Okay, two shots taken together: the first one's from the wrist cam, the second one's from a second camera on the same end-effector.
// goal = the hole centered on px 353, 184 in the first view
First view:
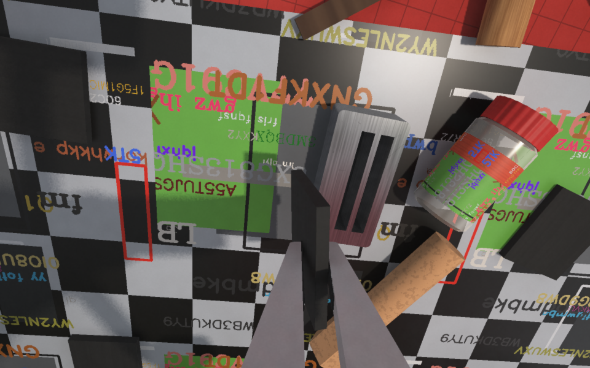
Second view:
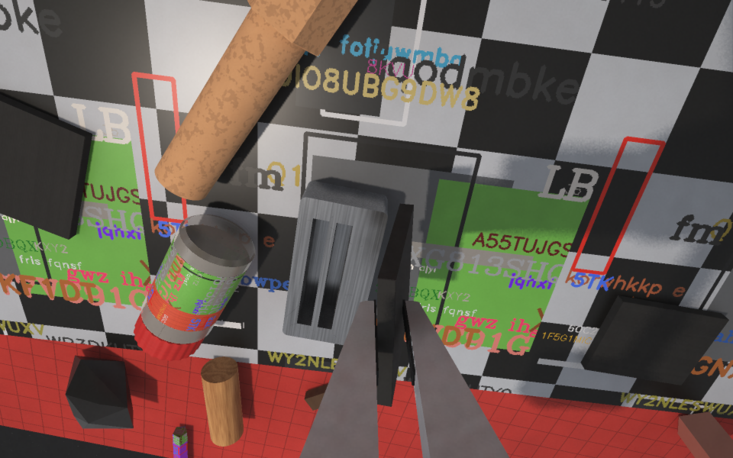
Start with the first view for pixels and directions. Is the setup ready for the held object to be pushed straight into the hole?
No. Tilt the held object's rear end 11° left, pivoting on its leading end. Turn it 11° clockwise, as seen from its rear end. Move the held object 33.3 mm right and 6.9 mm toward the camera. Then slide it straight in.
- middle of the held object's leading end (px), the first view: (296, 221)
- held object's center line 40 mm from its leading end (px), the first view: (317, 263)
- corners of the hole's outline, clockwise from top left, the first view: (362, 131), (375, 133), (346, 230), (334, 228)
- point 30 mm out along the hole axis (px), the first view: (367, 211)
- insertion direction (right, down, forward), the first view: [-0.04, -0.40, 0.92]
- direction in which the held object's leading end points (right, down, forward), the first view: [-0.20, -0.32, 0.92]
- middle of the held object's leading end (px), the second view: (404, 264)
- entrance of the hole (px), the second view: (333, 279)
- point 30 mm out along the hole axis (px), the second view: (325, 323)
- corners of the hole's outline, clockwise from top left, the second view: (336, 222), (352, 226), (331, 329), (317, 327)
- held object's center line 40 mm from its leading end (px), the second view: (388, 335)
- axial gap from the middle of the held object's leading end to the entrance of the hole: 10.7 mm
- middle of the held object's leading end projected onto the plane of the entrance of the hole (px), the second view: (403, 251)
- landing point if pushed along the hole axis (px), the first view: (295, 211)
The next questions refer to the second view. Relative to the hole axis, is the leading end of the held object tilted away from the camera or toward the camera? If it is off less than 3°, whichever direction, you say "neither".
toward
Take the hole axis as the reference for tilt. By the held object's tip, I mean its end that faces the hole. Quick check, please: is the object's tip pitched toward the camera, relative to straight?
Yes
